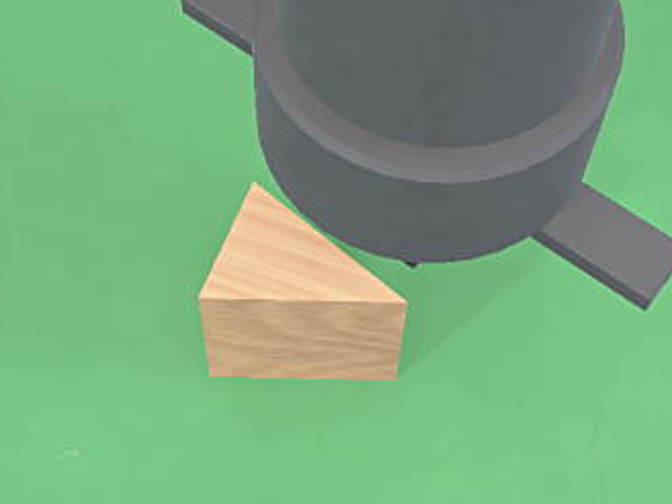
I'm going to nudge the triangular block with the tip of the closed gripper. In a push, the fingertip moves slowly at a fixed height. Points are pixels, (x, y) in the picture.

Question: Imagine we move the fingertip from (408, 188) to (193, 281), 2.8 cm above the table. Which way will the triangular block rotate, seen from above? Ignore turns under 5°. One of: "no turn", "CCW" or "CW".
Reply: CCW
